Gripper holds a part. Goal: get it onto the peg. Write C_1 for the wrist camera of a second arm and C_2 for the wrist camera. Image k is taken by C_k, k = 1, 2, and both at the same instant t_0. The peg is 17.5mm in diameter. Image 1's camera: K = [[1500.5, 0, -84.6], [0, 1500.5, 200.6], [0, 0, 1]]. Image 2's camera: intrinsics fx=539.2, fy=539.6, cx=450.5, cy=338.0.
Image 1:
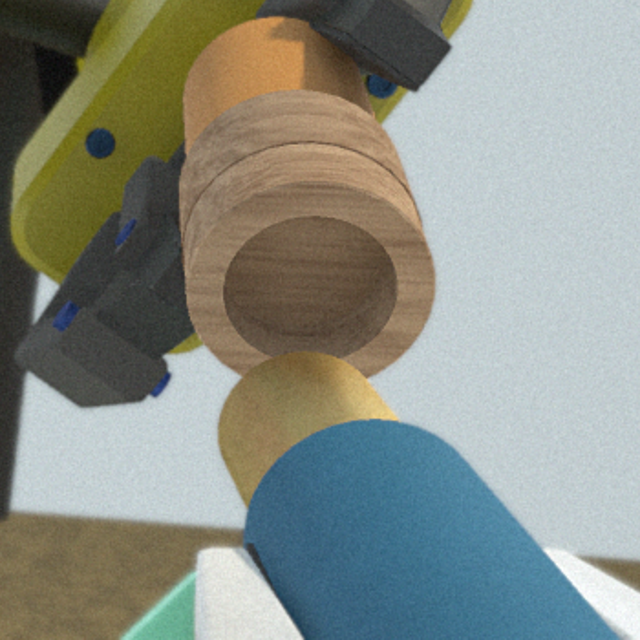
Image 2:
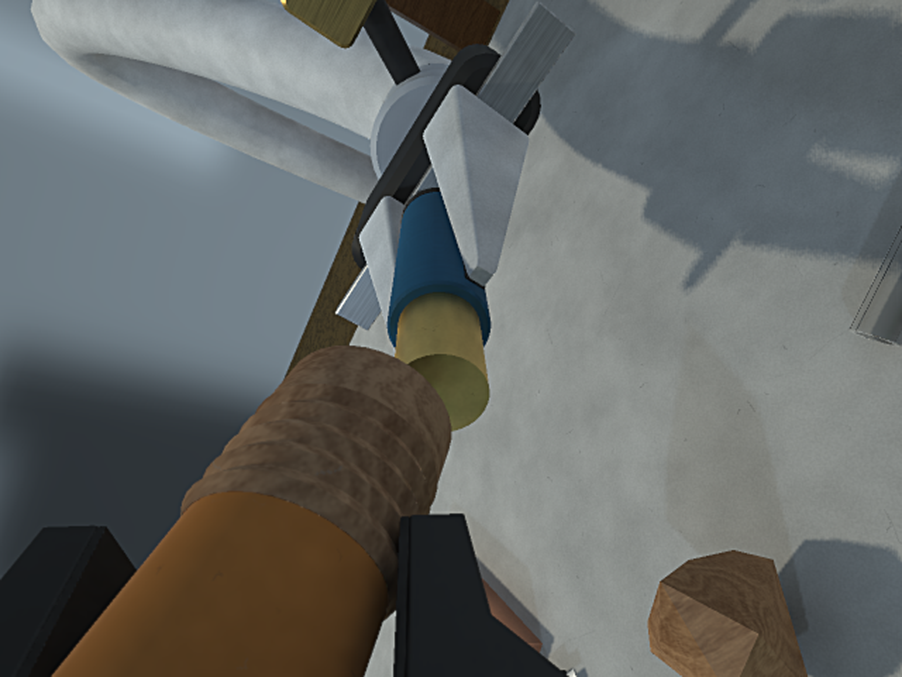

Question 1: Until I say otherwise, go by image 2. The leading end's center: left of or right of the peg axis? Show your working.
Leading end at (367, 418), peg at (440, 395)
Gap along the axis ≈ 10.8 mm
Pushed straight on, it lands at (373, 377)
Its miss has a component of 67.7 px left
Scale that way ≈ 5.76 px/mm
Offset = 67.7 / 5.76 = 11.8 mm
=> left
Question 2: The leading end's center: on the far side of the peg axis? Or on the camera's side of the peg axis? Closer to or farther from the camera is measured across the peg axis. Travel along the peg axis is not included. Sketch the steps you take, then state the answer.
Image 2: leading end at (367, 418), peg at (440, 395)
Image 1: leading end at (309, 291), peg at (299, 429)
Let g be the gap along the axis, d the offset away from image 2's camera, and s the offset to the right in image 2
s ≈ -11.7 mm
In image 2 it looks 3.4 mm out along the axis: 0.61 g + 0.78 d + 0.08 s = 3.4
In image 1 it looks 12.2 mm out along the axis: 0.46 g - 0.79 d - 0.41 s = 12.2
Solving: g = 10.9 mm, d = -3.0 mm
=> camera's side
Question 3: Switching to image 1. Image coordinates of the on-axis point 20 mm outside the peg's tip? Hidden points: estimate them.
(256, 361)
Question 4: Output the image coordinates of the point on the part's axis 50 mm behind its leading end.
(274, 113)
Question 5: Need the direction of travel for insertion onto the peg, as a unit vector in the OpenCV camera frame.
[0.01, 0.25, -0.97]
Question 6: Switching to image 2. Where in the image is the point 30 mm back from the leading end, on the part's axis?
(269, 594)
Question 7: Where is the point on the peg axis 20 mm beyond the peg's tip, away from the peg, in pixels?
(441, 480)
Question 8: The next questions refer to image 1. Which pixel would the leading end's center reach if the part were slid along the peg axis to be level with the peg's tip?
(336, 324)
